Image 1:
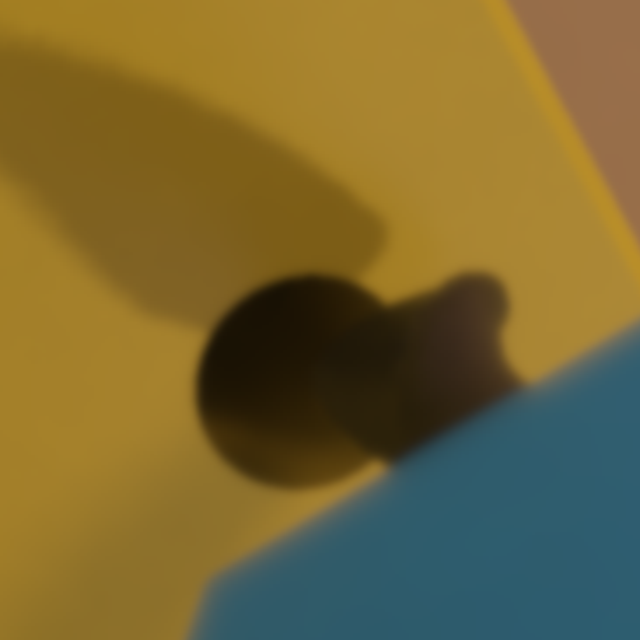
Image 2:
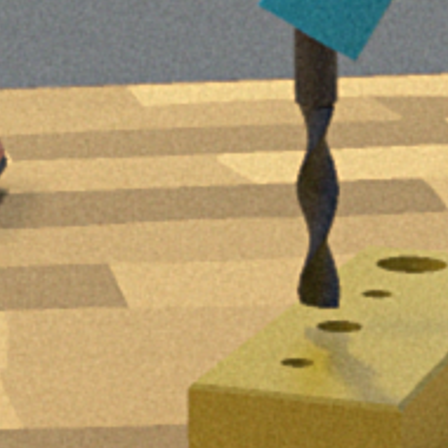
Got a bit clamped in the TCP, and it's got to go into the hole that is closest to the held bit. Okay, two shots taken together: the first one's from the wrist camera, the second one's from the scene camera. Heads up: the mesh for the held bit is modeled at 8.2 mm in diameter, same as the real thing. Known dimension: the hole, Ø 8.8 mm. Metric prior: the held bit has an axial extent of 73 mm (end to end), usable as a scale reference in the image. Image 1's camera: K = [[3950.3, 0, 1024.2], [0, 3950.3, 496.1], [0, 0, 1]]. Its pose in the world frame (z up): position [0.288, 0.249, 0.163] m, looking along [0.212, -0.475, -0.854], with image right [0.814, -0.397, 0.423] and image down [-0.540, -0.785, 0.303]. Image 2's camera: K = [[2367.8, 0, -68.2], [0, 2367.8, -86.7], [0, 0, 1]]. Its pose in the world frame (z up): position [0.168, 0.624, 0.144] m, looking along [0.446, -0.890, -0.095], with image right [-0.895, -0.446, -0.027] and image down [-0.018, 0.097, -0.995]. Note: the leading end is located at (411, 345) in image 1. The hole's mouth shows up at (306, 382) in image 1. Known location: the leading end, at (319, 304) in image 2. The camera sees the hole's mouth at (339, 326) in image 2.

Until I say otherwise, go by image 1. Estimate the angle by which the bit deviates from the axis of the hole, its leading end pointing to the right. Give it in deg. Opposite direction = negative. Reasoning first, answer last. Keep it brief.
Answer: Leading end at (411, 345)
10 mm back along its center line: (471, 402)
If it were straight, that would be at (492, 421)
The difference has a component of 19.5 px to the left
At about 27.11 px/mm, that's 19.5 / 27.11 = 0.7 mm
Its rear end leans asin(0.7 / 10) = 4° that way, so its leading end points to the right
Final answer: 4
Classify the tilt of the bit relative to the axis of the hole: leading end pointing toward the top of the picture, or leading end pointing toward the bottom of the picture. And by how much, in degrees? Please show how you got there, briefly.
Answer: Leading end at (411, 345)
10 mm back along its center line: (471, 402)
If it were straight, that would be at (492, 421)
The difference has a component of 20.8 px toward the top of the picture
At about 26.57 px/mm, that's 20.8 / 26.57 = 0.8 mm
Its rear end leans asin(0.8 / 10) = 5° that way, so its leading end points toward the bottom of the picture
Final answer: 5 degrees down
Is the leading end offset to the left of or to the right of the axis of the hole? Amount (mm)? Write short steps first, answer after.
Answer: Leading end at (411, 345), hole at (306, 382)
Gap along the axis ≈ 4.1 mm
Pushed straight in, it lands at (380, 316)
Its miss has a component of 78.3 px to the right
Scale that way ≈ 25.31 px/mm
Offset = 78.3 / 25.31 = 3.1 mm
Final answer: 3.1 mm right
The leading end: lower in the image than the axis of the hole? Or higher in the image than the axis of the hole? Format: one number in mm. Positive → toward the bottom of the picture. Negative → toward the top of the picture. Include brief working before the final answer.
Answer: Leading end at (411, 345), hole at (306, 382)
Gap along the axis ≈ 4.1 mm
Pushed straight in, it lands at (380, 316)
Its miss has a component of 56.0 px toward the top of the picture
Scale that way ≈ 24.63 px/mm
Offset = 56.0 / 24.63 = 2.3 mm
Final answer: -2.3
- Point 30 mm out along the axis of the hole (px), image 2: (337, 173)
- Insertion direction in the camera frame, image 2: [0.03, 1.00, 0.09]
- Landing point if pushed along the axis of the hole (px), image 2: (319, 325)
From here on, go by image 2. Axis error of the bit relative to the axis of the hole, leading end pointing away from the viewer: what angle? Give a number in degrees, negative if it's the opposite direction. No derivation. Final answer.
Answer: 6
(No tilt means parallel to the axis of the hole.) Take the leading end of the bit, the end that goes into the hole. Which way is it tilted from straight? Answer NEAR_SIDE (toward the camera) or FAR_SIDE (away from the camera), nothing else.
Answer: FAR_SIDE
